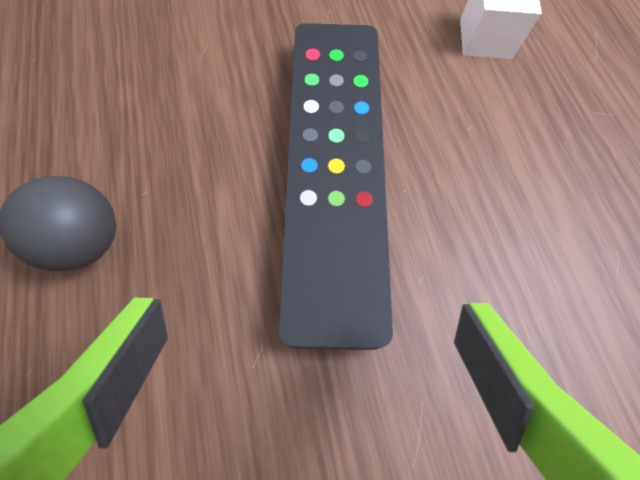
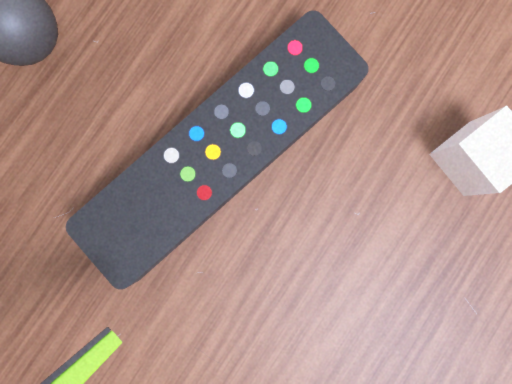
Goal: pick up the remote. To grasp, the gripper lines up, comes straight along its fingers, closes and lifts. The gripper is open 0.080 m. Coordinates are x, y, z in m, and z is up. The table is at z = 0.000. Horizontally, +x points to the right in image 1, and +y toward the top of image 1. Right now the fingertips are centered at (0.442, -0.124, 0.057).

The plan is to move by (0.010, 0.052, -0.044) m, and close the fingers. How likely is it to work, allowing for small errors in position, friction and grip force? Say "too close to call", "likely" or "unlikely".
likely

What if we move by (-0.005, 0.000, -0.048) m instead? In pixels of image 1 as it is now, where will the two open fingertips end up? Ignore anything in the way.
(198, 335) and (400, 337)
